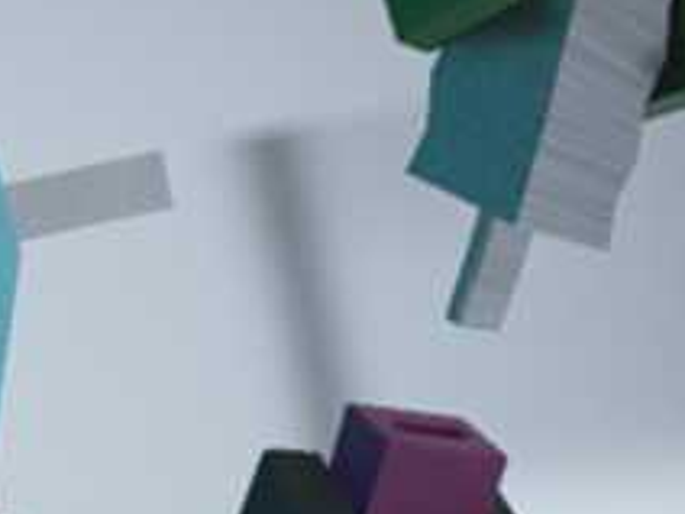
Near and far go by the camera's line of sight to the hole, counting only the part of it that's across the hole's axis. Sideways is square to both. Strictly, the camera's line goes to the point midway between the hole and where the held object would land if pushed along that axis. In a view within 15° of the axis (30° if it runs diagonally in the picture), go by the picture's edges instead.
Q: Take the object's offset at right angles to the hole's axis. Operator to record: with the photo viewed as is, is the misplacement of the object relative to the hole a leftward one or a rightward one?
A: Rightward

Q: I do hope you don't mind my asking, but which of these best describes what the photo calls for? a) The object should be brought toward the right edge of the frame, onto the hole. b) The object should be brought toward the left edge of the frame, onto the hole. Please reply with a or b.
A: b

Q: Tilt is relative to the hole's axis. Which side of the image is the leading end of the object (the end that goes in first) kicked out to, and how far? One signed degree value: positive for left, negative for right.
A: 5°

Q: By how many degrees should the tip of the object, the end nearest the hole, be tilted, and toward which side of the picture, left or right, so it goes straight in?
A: 5° to the right
